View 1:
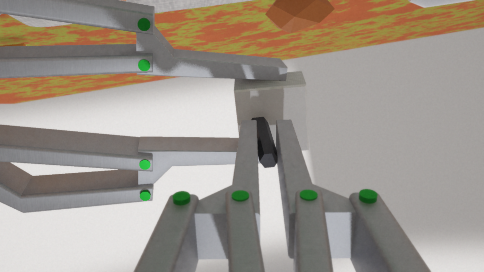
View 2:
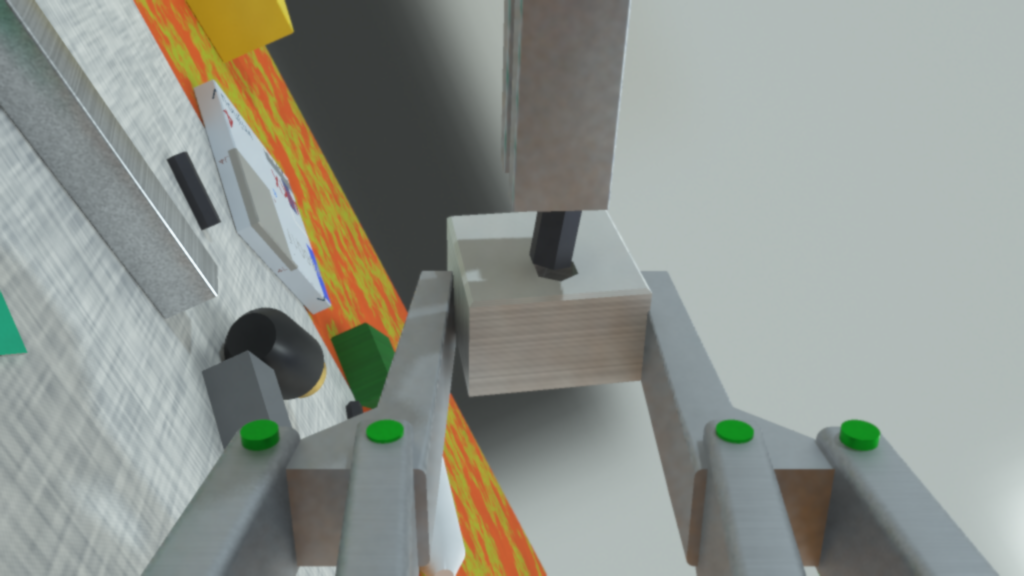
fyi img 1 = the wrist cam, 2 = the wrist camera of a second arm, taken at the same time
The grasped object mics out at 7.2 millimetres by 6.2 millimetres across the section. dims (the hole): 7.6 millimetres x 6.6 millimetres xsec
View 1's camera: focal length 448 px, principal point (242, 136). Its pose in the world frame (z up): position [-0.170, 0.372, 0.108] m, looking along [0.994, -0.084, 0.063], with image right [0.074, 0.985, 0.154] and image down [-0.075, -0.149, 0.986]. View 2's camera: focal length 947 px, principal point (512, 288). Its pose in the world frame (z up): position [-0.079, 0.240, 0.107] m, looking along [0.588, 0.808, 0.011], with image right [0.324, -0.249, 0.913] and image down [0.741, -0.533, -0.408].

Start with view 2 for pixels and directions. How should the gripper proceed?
Swing the grasped object's rear end 7 degrees to the left and 8 degrees nearer to the camera, pivoting on its tip. Twist it 3 degrees anticlockwise, as seen from its rear end. Shift the grasped object 1.1 mm to the right and 0.5 mm nearer to the camera. Then guide it straight in.
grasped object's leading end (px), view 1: (259, 123)
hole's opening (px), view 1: (257, 124)
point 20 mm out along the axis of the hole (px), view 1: (258, 146)
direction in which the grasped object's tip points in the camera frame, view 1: [-0.11, -0.55, 0.83]
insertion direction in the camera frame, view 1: [0.01, -0.43, 0.90]
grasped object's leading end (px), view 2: (549, 260)
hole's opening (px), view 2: (556, 268)
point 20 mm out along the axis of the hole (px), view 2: (562, 156)
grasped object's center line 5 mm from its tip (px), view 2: (555, 232)
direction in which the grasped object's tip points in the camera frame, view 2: [-0.16, 0.89, 0.42]
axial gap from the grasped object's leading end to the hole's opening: 1.2 mm
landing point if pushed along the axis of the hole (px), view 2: (549, 266)
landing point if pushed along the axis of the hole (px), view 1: (259, 122)

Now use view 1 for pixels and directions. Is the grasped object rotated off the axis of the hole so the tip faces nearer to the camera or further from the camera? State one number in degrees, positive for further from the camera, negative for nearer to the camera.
-9

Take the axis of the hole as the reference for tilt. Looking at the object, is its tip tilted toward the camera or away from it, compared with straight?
toward
